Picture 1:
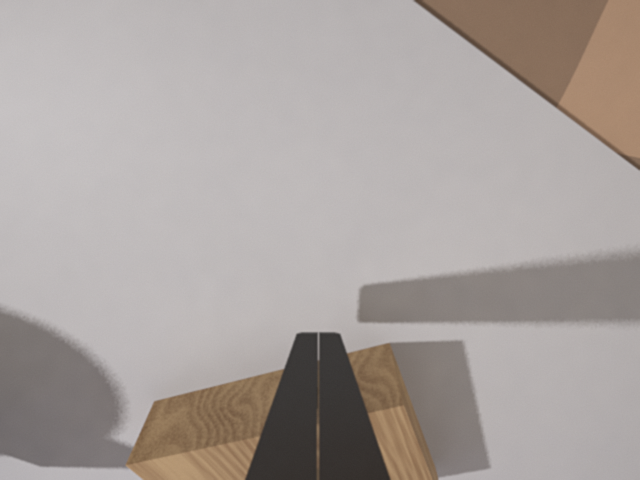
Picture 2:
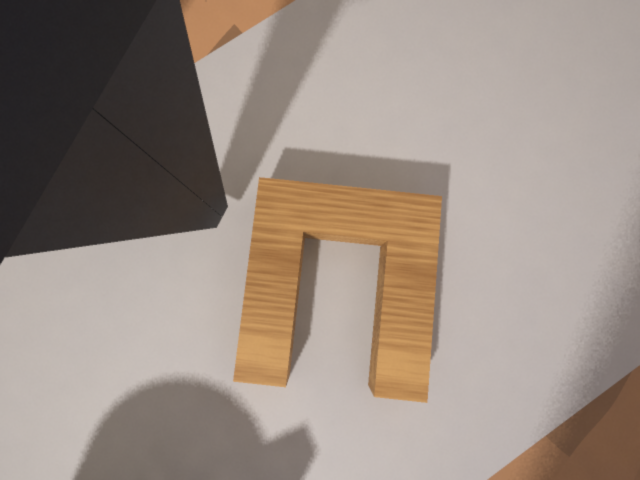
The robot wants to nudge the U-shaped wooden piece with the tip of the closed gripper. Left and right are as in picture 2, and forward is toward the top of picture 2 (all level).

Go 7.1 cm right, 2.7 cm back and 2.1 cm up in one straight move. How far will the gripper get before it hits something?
About 1.3 cm
